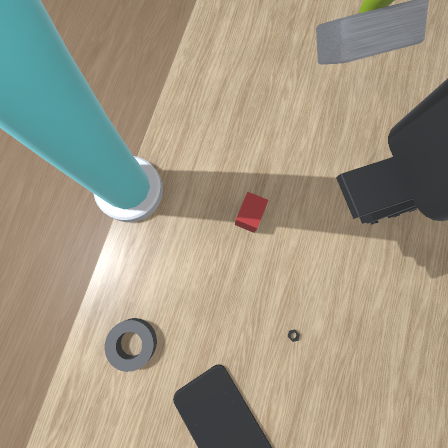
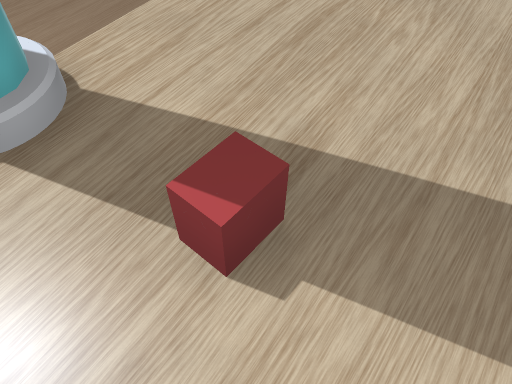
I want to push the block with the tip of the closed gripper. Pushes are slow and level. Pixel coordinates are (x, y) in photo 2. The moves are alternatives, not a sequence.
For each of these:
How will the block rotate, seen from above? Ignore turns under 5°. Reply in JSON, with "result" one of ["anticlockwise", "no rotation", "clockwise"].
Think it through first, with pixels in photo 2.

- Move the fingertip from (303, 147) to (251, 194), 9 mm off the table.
Center of mass: (230, 204)
Looking along the push, its line passes 2 mm right of the center of mass.
That leaves almost no lever to turn it.
Answer: {"result": "no rotation"}

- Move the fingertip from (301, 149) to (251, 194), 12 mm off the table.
Center of mass: (230, 204)
The line of the push goes through the center of mass.
That leaves almost no lever to turn it.
Answer: {"result": "no rotation"}
